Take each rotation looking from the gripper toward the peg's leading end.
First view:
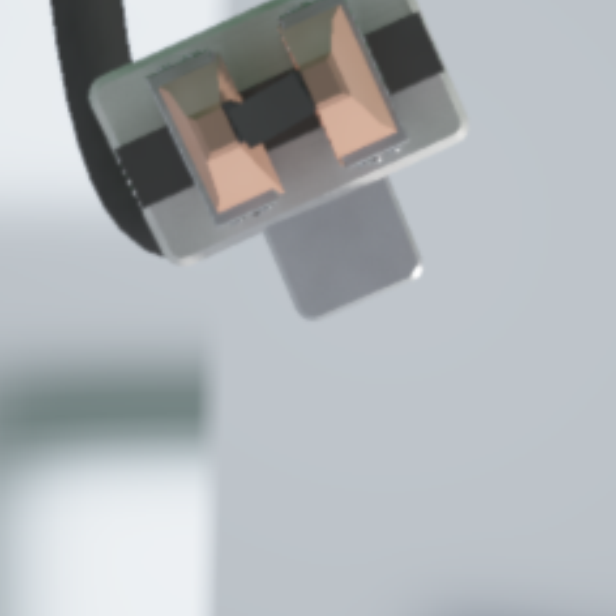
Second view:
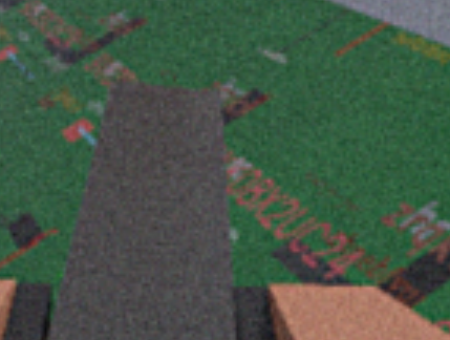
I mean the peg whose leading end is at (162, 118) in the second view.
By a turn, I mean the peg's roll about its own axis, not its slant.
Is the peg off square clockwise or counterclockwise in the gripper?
Clockwise

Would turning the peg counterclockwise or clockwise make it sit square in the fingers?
Counterclockwise
